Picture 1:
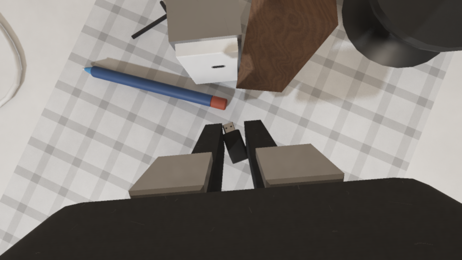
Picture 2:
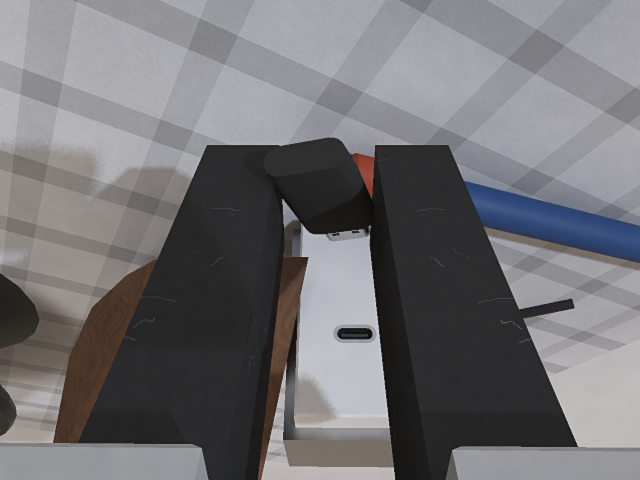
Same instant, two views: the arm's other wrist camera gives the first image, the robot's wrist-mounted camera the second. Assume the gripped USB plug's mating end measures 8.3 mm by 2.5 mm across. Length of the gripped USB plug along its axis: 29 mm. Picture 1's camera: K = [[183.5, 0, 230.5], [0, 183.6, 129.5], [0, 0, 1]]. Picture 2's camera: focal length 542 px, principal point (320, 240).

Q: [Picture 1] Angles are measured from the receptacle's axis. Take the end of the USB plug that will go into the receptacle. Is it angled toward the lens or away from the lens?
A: Away from the lens
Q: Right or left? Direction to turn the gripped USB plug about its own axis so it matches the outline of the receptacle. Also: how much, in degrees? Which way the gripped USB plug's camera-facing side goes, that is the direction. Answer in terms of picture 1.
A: 0 degrees
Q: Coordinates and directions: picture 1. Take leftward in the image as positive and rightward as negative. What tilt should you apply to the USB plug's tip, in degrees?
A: -14°
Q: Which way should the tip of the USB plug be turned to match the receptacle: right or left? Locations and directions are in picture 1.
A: Right
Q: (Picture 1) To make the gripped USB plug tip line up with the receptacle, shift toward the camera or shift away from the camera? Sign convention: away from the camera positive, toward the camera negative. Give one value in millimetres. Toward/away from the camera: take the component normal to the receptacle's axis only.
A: +0.1
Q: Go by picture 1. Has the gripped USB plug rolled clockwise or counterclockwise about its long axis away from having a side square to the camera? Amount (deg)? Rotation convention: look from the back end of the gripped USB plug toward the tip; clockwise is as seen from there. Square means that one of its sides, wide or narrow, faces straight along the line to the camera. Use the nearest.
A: Can't tell exactly from this view: probably between 37 degrees clockwise and 4 degrees counterclockwise. I'd look again from closer, or from another side.
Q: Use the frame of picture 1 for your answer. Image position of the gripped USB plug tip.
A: (227, 123)
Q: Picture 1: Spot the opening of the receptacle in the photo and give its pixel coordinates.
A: (218, 66)
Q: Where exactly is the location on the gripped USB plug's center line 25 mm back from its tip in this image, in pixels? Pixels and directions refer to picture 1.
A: (239, 155)
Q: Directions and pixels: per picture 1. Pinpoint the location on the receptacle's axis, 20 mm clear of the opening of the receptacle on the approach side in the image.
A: (220, 93)
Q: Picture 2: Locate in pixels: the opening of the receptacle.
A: (354, 333)
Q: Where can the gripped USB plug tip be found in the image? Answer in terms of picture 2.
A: (349, 233)
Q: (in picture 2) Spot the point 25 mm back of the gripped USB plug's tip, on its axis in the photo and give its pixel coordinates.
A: (311, 169)
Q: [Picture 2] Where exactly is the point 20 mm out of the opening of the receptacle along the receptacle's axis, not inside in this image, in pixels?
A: (358, 294)
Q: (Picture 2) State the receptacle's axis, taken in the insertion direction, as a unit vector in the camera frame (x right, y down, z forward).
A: [0.01, 0.58, 0.82]
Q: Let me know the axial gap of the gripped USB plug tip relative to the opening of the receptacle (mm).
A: 42.9 mm
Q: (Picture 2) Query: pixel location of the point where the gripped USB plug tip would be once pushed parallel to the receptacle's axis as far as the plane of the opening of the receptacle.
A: (343, 333)
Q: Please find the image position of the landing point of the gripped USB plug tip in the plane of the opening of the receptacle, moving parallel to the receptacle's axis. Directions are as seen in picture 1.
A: (222, 66)
